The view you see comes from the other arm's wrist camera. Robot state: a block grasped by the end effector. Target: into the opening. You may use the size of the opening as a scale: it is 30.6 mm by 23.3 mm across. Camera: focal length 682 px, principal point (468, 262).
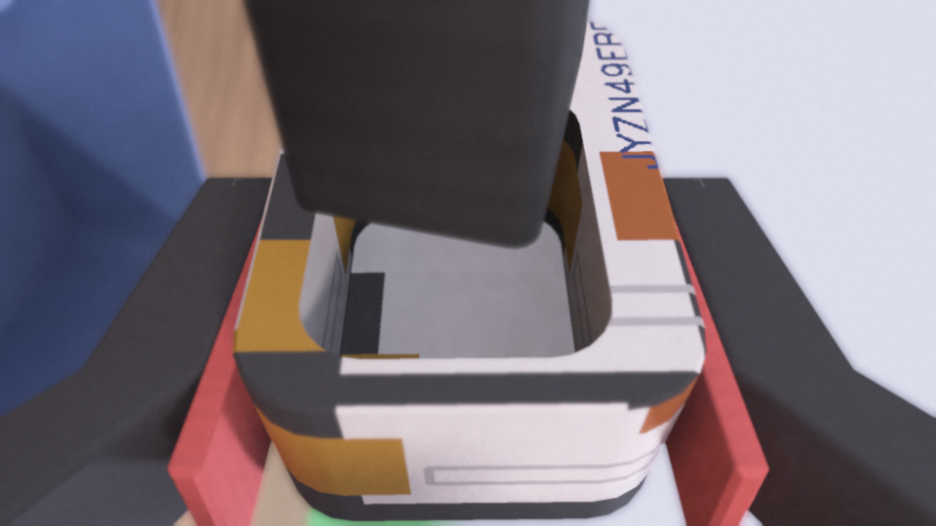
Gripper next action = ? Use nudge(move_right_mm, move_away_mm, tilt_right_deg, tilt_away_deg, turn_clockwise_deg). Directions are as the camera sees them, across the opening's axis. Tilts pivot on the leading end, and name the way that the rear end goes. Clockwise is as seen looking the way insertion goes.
nudge(0.0, -0.2, 0, 0, -14)
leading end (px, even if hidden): (454, 125)
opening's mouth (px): (456, 203)
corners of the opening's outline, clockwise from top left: (337, 93), (574, 92), (622, 357), (288, 360)
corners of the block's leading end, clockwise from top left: (404, 35), (570, 58), (522, 249), (309, 210)
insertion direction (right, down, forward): [0.00, 0.64, 0.77]
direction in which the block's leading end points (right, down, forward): [0.00, 0.64, 0.77]
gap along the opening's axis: 8.0 mm
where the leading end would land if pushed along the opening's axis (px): (455, 201)
